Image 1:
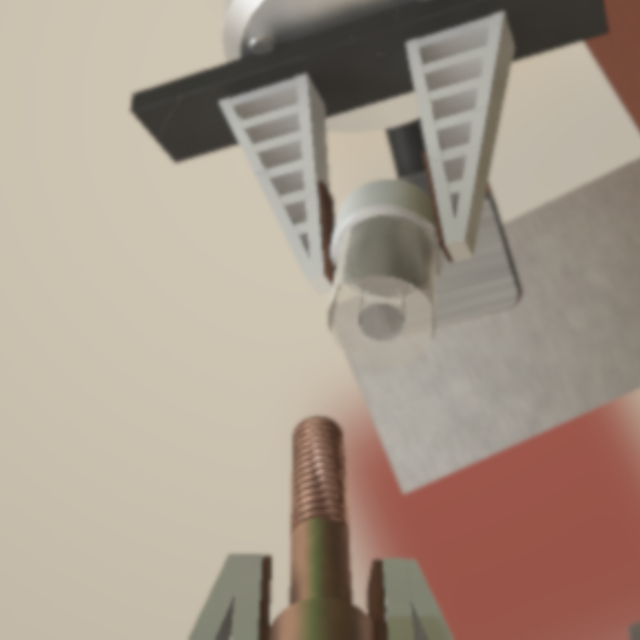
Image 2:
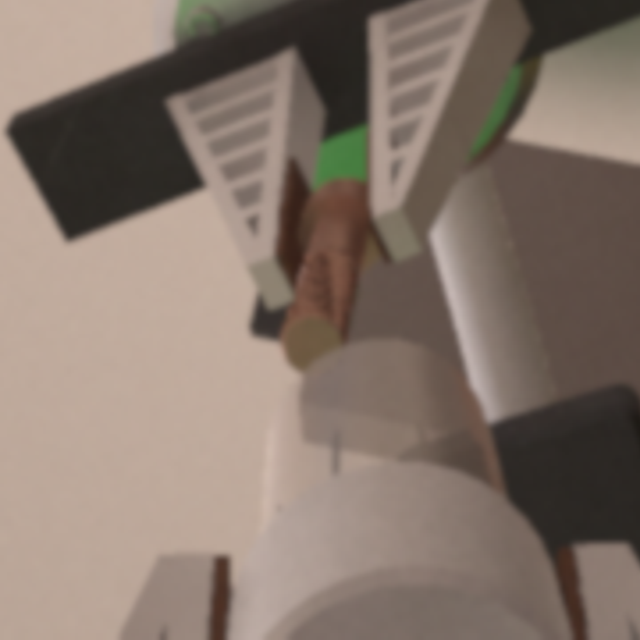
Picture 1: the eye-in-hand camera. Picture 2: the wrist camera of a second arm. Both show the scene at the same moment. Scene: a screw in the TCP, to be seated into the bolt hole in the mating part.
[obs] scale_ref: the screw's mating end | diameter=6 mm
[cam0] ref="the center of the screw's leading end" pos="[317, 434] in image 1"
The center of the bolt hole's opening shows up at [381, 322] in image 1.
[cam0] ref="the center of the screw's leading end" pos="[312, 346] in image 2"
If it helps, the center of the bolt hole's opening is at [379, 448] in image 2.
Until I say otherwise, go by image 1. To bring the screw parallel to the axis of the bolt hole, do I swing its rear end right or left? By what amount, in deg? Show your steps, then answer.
Tip at [317, 434]
20 mm back along its center line: [321, 593]
If it were straight, that would be at [291, 593]
The difference has a component of 29.7 px right
At about 10.92 px/mm, that's 29.7 / 10.92 = 2.7 mm
Its rear end leans asin(2.7 / 20) = 8° that way, so its tip points left
Answer: left, 8°

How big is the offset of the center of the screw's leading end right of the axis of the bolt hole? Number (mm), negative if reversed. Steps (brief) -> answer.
Tip at [317, 434], bolt hole at [381, 322]
Gap along the axis ≈ 26.2 mm
Pushed straight in, it lands at [340, 301]
Its miss has a component of 43.5 px left
Scale that way ≈ 6.96 px/mm
Offset = 43.5 / 6.96 = 6.2 mm
Answer: -6.2

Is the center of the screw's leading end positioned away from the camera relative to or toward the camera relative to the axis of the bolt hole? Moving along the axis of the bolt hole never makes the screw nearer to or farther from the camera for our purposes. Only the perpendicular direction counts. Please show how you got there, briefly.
Tip at [317, 434], bolt hole at [381, 322]
Gap along the axis ≈ 26.2 mm
Pushed straight in, it lands at [340, 301]
Its miss has a component of 14.3 px toward the camera
Scale that way ≈ 5.81 px/mm
Offset = 14.3 / 5.81 = 2.5 mm
Answer: toward
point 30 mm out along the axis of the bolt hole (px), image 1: [367, 485]
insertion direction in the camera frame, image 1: [0.12, -0.36, 0.92]
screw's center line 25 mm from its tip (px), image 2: [342, 231]
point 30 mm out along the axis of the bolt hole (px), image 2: [362, 275]
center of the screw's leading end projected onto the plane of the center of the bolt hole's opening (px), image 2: [312, 518]

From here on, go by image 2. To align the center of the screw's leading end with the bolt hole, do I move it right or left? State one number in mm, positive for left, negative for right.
-4.9

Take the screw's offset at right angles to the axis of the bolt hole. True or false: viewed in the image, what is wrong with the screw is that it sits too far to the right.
False

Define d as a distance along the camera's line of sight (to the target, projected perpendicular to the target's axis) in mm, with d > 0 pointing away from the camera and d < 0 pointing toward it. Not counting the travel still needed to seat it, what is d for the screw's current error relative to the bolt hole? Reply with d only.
4.6

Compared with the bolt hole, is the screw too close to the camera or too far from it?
Too far
